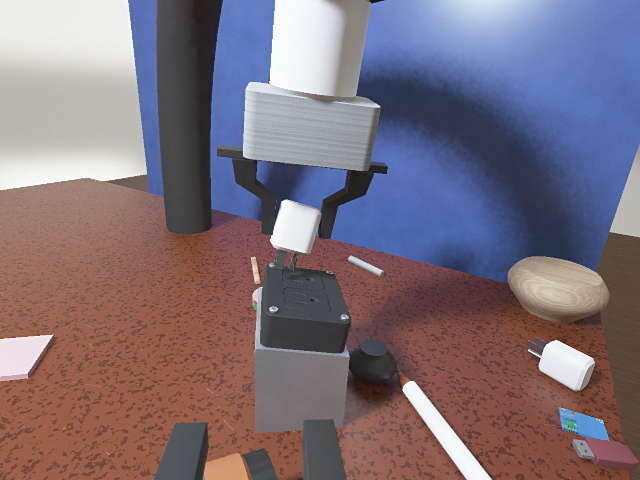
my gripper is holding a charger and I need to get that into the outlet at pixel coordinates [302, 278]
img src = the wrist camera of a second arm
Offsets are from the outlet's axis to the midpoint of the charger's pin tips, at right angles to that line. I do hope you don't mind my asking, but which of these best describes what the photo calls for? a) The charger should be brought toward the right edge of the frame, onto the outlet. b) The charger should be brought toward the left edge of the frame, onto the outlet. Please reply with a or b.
a
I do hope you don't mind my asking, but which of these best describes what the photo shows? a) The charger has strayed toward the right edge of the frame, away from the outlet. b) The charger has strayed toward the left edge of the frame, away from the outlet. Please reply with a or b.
b
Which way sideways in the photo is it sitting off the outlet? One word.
left
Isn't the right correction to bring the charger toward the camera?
No
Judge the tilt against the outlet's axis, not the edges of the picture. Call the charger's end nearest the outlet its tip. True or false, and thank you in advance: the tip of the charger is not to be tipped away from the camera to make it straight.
False
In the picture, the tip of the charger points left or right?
left
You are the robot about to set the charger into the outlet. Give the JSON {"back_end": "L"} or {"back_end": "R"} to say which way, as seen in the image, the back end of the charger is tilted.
{"back_end": "R"}
